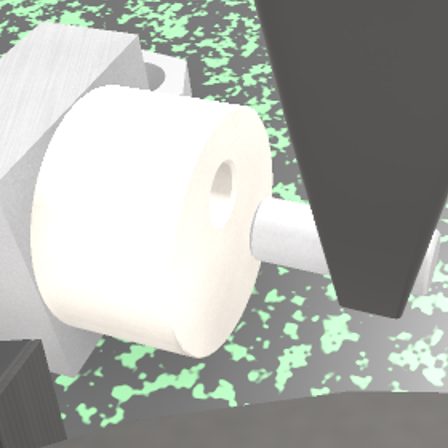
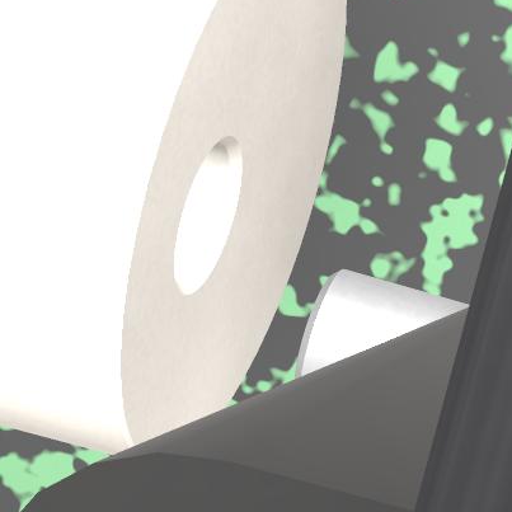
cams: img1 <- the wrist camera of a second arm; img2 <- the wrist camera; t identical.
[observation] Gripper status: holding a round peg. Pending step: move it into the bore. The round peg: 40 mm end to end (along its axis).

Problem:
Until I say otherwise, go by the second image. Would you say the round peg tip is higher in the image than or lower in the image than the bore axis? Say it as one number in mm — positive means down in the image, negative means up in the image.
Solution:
8.7
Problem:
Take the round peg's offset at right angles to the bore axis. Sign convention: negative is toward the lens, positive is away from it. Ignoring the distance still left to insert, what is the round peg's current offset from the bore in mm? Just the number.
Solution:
3.4
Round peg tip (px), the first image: (260, 228)
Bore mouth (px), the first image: (223, 193)
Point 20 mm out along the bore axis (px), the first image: (301, 209)
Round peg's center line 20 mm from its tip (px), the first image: (343, 245)
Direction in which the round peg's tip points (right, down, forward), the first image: [-0.94, -0.22, 0.26]
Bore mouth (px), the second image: (209, 215)
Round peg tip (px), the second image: (316, 333)
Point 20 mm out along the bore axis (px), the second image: (400, 270)
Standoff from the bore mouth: 13.0 mm
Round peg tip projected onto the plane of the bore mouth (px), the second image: (194, 299)
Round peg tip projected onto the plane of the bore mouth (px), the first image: (208, 217)
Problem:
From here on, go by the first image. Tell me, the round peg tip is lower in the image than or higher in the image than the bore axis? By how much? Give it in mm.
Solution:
Lower, 6.2 mm
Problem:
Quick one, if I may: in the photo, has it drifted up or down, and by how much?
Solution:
Down, 6.2 mm
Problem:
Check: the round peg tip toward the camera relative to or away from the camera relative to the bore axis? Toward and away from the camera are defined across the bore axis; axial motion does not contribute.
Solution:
Toward
